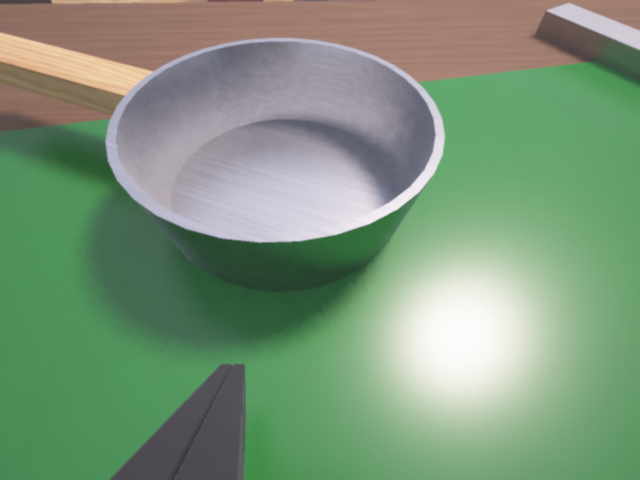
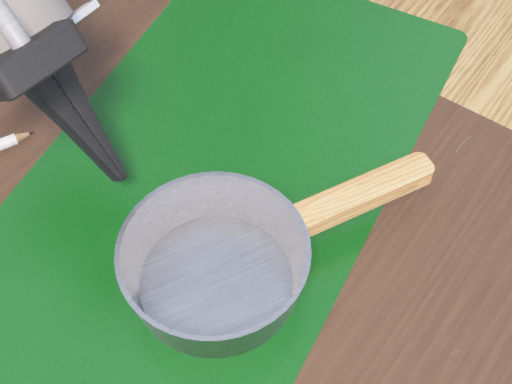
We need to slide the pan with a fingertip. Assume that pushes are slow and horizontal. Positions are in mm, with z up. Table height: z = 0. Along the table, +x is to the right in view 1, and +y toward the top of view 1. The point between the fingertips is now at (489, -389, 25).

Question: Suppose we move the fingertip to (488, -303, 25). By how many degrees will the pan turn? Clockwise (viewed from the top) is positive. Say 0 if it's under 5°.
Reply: 0

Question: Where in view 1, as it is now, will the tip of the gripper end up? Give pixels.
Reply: (261, 178)

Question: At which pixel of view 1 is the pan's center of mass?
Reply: (268, 161)

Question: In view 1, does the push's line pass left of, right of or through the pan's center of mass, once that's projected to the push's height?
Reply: Through it
